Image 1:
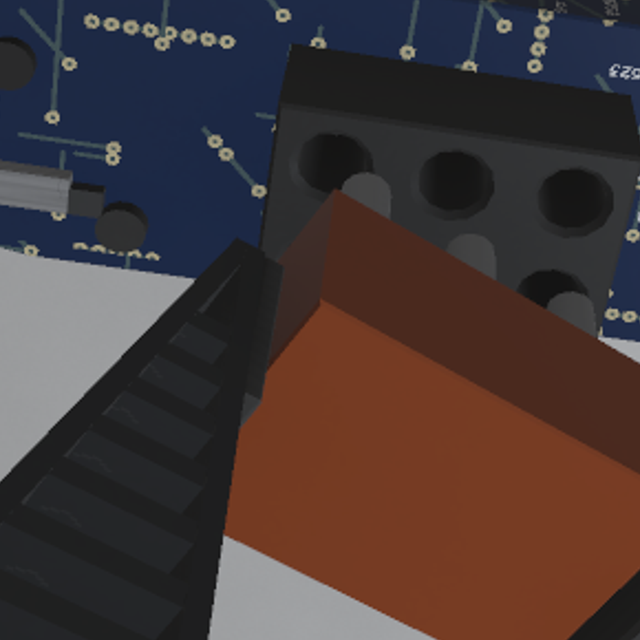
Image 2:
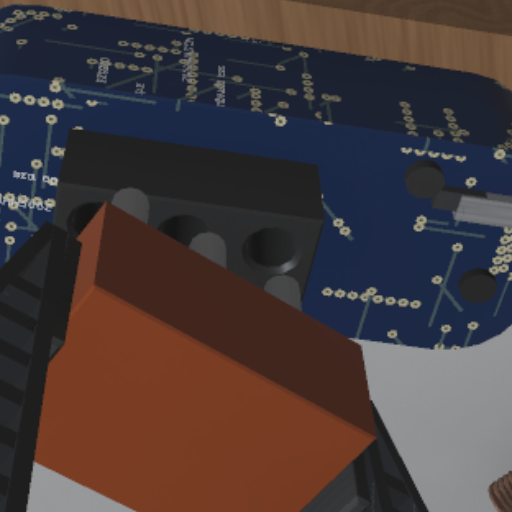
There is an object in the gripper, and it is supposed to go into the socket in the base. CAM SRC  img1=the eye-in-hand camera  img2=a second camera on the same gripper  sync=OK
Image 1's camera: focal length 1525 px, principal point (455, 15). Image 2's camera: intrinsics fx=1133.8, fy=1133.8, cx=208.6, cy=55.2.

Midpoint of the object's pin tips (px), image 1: (434, 295)
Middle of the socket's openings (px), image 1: (442, 235)
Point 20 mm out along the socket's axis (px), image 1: (440, 360)
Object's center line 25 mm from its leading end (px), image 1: (429, 480)
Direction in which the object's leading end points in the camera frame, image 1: [0.01, -0.45, 0.89]
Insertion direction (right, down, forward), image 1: [0.00, -0.42, 0.91]
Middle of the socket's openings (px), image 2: (178, 272)
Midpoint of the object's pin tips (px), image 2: (181, 277)
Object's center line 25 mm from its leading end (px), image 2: (175, 416)
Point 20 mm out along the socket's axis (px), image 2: (172, 379)
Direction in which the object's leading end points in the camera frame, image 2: [0.01, -0.45, 0.89]
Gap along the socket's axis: 5 mm
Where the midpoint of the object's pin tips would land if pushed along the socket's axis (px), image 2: (183, 252)
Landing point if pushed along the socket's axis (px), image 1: (435, 265)
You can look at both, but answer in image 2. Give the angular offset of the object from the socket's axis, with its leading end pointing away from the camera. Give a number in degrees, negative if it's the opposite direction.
2
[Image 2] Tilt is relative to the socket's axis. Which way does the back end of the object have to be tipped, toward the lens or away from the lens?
Away from the lens
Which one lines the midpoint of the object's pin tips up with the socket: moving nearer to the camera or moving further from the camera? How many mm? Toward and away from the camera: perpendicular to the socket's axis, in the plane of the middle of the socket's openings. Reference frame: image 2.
Further, 4 mm
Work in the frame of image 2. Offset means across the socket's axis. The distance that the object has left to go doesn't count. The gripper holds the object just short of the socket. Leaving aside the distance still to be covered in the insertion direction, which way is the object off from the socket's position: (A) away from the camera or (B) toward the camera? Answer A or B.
B
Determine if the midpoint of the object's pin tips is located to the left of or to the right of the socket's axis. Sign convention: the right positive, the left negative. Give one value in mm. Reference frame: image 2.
1
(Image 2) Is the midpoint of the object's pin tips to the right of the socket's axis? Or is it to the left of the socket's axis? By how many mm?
Right, 1 mm
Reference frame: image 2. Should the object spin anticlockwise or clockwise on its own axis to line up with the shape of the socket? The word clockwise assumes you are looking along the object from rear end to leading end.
Anticlockwise
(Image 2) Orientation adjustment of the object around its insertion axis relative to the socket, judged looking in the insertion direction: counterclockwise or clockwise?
counterclockwise
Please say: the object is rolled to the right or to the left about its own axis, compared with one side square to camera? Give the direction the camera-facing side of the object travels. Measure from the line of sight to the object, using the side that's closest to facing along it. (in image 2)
Right
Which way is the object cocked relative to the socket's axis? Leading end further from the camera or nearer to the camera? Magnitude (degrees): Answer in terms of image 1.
Nearer, 2°
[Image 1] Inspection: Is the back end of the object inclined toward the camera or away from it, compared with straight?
The back end is inclined 2° away from the camera.
